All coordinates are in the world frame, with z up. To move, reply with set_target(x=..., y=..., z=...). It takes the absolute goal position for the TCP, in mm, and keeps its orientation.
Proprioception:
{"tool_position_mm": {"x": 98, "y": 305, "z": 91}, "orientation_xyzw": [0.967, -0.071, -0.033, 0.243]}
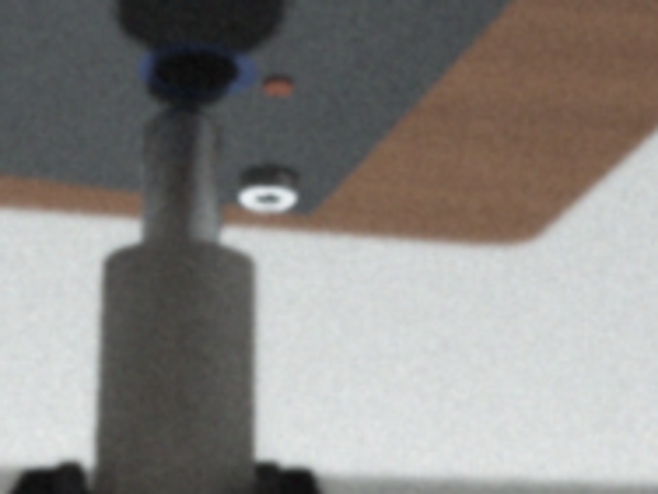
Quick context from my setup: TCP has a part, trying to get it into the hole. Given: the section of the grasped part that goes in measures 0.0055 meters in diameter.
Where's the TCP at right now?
{"x": 98, "y": 305, "z": 91}
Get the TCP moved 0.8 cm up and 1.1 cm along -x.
set_target(x=87, y=305, z=99)
